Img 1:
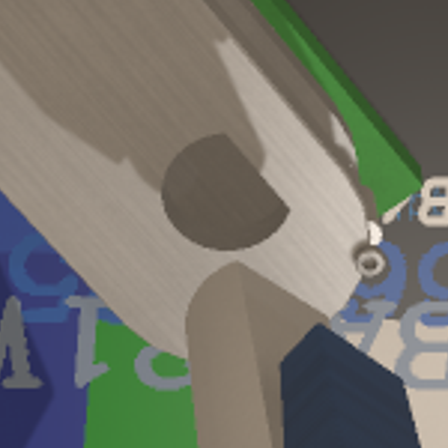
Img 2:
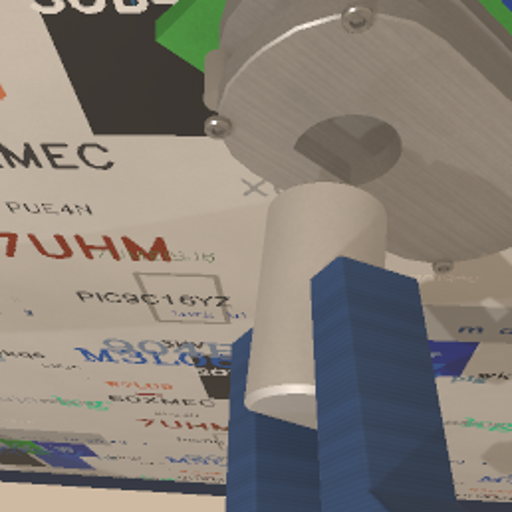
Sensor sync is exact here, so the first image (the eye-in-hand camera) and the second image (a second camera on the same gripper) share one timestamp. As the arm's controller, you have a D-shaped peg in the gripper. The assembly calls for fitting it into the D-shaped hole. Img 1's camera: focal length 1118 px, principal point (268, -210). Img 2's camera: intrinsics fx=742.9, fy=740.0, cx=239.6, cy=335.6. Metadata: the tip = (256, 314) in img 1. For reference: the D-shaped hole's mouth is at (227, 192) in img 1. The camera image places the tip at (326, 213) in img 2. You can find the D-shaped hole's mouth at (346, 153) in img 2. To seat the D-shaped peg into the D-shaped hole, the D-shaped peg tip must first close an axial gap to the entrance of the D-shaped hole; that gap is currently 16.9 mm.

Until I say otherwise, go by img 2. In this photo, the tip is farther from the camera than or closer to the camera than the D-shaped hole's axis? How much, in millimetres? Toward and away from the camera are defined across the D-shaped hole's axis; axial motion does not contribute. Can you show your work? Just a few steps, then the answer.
Img 2: tip at (326, 213), D-shaped hole at (346, 153)
Img 1: tip at (256, 314), D-shaped hole at (227, 192)
Let g be the gap along the axis, d the offset away from img 2's camera, and s the offset to the right in img 2
s ≈ -3.9 mm
In img 2 it looks 8.8 mm out along the axis: 0.77 g + 0.64 d + 0.01 s = 8.8
In img 1 it looks 14.7 mm out along the axis: 0.55 g - 0.84 d - 0.01 s = 14.7
Solving: g = 16.8 mm, d = -6.4 mm
=> closer, 6.4 mm
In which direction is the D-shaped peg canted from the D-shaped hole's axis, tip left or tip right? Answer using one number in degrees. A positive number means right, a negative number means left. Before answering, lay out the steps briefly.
Tip at (326, 213)
30 mm back along its center line: (312, 393)
If it were straight, that would be at (338, 392)
The difference has a component of 25.9 px left
At about 7.28 px/mm, that's 25.9 / 7.28 = 3.6 mm
Its back end leans asin(3.6 / 30) = 7° that way, so its tip points right
=> 7
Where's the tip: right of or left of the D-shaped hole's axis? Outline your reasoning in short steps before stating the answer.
Tip at (326, 213), D-shaped hole at (346, 153)
Gap along the axis ≈ 16.9 mm
Pushed straight in, it lands at (321, 130)
Its miss has a component of 23.4 px left
Scale that way ≈ 5.98 px/mm
Offset = 23.4 / 5.98 = 3.9 mm
=> left
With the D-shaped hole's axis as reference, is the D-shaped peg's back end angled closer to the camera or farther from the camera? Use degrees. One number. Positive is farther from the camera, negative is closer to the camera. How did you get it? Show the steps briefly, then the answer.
Tip at (326, 213)
30 mm back along its center line: (312, 393)
If it were straight, that would be at (338, 392)
The difference has a component of 0.6 px farther from the camera
At about 2.72 px/mm, that's 0.6 / 2.72 = 0.2 mm
Its back end leans asin(0.2 / 30) = 0° that way
=> 0
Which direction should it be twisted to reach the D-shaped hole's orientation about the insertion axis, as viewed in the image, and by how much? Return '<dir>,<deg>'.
clockwise,14
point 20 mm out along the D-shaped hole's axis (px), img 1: (226, 286)
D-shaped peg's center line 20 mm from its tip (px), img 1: (280, 435)
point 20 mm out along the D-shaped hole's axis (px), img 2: (354, 250)
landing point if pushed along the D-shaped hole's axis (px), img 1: (254, 233)
